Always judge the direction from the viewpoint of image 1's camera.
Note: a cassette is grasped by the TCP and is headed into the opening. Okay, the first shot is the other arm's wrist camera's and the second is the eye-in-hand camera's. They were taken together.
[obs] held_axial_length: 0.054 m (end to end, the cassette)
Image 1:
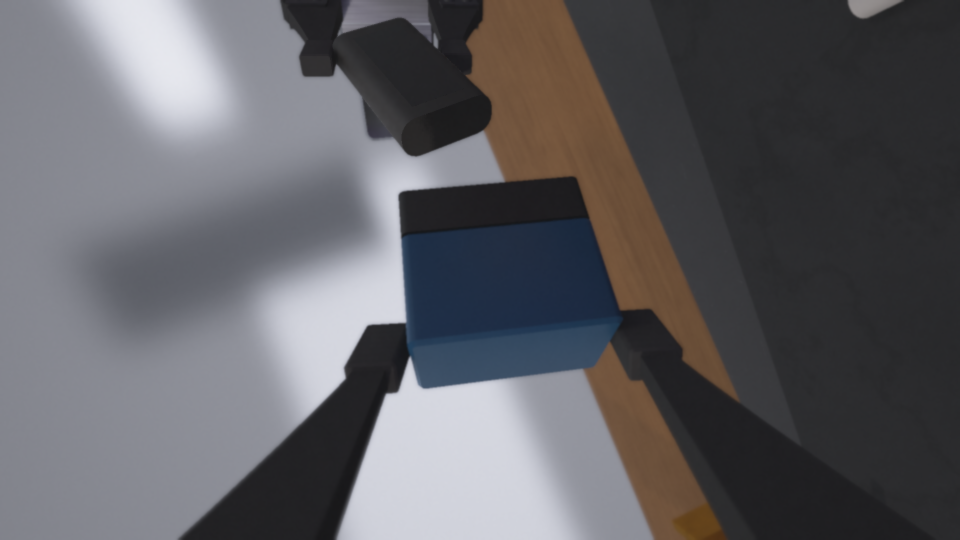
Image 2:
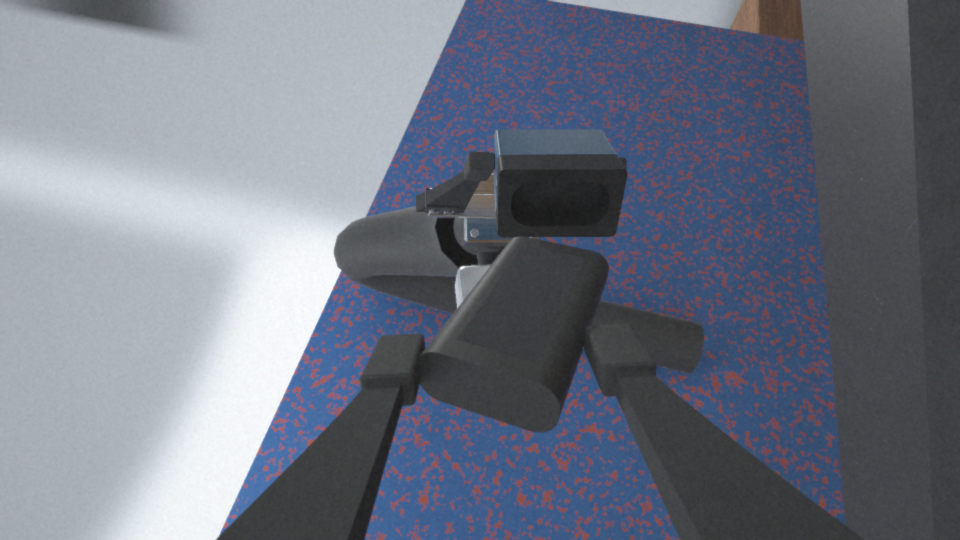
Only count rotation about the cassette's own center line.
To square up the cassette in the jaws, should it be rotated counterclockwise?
no
